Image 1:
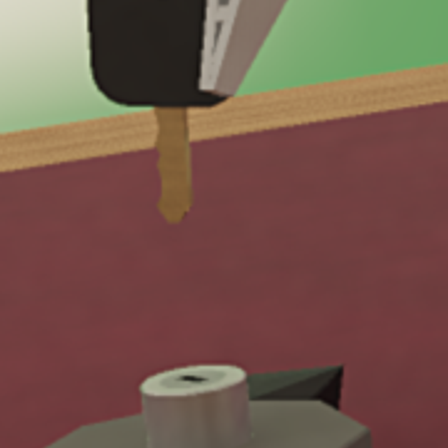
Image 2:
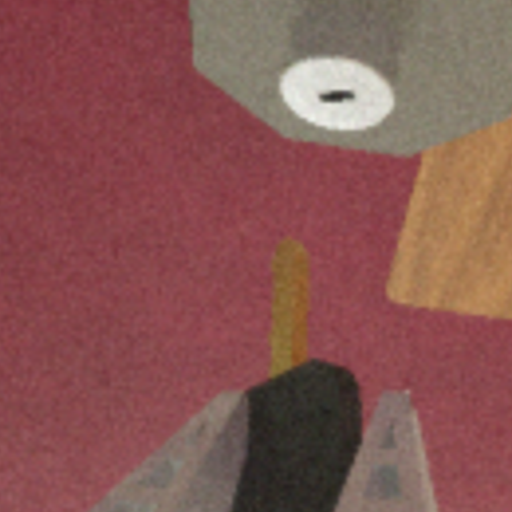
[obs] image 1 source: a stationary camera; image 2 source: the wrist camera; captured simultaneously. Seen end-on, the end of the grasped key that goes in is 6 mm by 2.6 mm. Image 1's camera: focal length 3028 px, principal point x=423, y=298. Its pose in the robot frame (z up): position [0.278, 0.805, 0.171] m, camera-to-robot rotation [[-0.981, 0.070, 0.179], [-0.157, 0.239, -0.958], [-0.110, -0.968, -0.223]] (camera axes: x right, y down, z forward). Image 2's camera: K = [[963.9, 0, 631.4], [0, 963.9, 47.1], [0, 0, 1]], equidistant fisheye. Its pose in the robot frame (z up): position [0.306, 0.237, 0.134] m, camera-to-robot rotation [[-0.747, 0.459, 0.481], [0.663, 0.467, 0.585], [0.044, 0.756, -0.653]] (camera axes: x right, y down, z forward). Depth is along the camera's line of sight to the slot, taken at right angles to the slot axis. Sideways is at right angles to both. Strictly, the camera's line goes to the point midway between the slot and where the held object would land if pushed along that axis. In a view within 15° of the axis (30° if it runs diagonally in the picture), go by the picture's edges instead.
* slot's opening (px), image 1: x=192, y=379
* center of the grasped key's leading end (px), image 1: x=175, y=220
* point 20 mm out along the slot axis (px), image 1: x=178, y=270
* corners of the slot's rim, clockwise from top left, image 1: x=175, y=379, x=187, y=375, x=210, y=378, x=198, y=382
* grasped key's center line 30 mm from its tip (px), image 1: x=165, y=55
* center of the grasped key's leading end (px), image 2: x=290, y=242
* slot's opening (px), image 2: x=336, y=96
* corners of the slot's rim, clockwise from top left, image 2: x=315, y=92, x=351, y=89, x=357, y=99, x=321, y=103
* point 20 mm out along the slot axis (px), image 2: x=318, y=202
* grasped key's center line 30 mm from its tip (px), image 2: x=286, y=442
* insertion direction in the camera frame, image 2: [-0.04, -0.76, 0.65]
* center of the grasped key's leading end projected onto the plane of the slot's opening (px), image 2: x=319, y=87
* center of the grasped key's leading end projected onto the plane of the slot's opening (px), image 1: x=195, y=374
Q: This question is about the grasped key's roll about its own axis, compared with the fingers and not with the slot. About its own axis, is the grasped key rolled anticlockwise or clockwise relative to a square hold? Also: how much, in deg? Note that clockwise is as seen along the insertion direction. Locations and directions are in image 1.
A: anticlockwise, 31 degrees
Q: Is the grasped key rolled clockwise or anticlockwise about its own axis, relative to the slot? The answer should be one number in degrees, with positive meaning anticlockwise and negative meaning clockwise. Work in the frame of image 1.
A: 31
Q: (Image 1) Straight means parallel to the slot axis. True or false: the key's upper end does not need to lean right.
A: true
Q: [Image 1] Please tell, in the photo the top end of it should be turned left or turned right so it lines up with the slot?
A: left
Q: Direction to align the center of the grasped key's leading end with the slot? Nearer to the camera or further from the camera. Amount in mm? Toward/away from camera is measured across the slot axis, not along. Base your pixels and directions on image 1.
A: nearer, 3.3 mm
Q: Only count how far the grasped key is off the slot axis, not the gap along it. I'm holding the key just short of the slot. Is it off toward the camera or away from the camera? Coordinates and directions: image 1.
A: It's off away from the camera.
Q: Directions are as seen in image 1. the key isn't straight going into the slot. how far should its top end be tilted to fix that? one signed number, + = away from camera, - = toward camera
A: +5°
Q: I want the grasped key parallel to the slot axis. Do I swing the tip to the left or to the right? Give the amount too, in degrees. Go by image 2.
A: right, 6 degrees
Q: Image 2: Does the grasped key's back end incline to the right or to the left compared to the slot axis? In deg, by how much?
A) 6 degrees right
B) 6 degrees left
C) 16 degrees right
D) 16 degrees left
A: A
